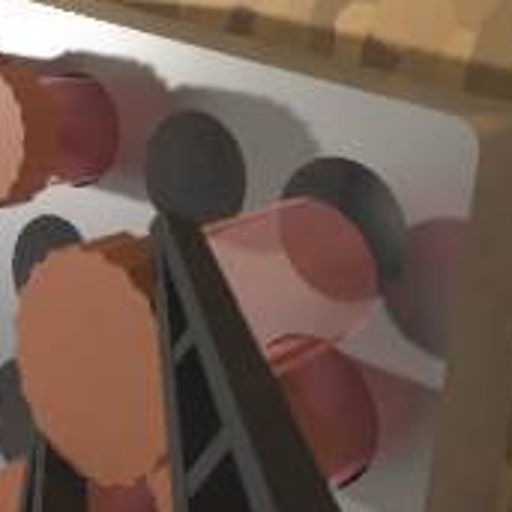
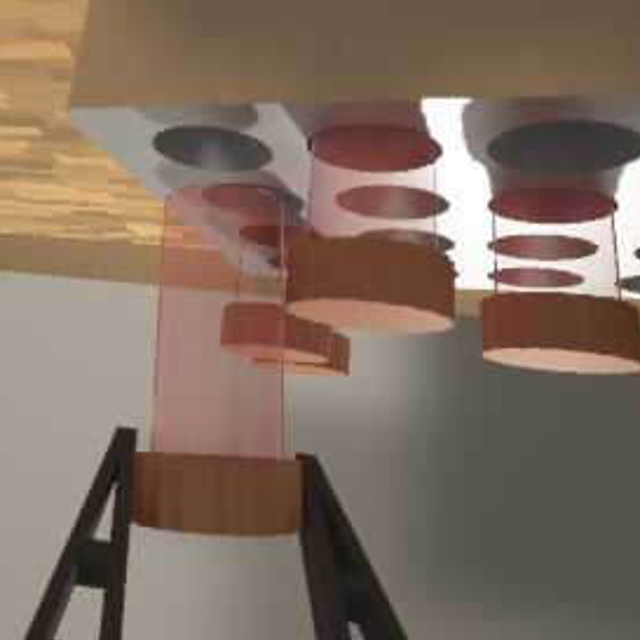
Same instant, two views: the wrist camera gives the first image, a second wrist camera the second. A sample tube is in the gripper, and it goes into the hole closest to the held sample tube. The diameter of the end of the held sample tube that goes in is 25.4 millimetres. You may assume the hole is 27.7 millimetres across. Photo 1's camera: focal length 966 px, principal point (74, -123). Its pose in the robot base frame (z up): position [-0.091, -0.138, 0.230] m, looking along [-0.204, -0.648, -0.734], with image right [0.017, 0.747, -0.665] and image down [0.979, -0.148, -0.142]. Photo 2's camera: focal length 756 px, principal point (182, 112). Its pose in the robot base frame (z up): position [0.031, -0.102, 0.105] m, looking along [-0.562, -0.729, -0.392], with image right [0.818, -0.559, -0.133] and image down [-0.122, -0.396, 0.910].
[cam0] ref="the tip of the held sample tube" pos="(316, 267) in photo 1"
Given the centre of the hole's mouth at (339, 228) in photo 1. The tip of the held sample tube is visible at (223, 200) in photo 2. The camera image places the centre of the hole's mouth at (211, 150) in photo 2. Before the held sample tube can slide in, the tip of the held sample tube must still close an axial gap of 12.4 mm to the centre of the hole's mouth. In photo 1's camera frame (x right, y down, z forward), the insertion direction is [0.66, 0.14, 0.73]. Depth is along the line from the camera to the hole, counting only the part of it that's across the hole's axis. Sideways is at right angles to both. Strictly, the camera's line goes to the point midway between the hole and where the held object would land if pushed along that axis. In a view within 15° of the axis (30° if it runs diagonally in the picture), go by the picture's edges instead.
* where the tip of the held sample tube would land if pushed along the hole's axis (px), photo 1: (346, 257)
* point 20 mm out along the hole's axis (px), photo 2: (200, 236)

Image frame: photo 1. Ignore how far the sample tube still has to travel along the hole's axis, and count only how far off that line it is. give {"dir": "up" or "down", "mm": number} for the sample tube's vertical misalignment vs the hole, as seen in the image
{"dir": "down", "mm": 5}

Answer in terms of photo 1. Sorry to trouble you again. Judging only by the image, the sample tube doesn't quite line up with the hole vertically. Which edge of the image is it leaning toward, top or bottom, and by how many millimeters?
Bottom, 5 mm

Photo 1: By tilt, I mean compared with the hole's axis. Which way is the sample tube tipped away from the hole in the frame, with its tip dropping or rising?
rising

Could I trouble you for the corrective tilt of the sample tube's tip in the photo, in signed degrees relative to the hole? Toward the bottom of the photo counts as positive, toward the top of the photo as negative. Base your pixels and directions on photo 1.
+3°
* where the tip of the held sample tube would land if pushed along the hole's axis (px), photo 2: (229, 146)
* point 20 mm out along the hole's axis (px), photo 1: (289, 242)

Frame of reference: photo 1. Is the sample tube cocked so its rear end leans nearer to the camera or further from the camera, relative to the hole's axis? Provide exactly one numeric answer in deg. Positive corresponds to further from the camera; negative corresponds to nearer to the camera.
4

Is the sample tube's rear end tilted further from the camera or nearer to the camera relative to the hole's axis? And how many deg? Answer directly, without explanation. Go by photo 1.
further, 4°
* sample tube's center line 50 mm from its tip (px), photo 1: (141, 341)
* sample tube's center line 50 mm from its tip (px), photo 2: (216, 455)
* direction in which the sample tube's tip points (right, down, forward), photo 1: [0.70, 0.07, 0.71]
